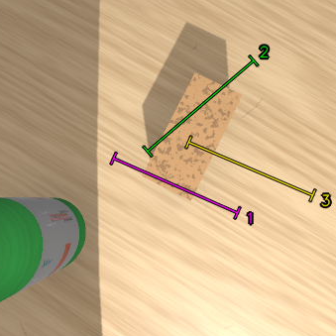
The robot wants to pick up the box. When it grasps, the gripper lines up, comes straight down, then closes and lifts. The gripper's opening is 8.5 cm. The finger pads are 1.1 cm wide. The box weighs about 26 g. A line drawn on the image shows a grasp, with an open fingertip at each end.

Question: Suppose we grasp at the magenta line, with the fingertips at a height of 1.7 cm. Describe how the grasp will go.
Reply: It's held firmly, and lifts cleanly.
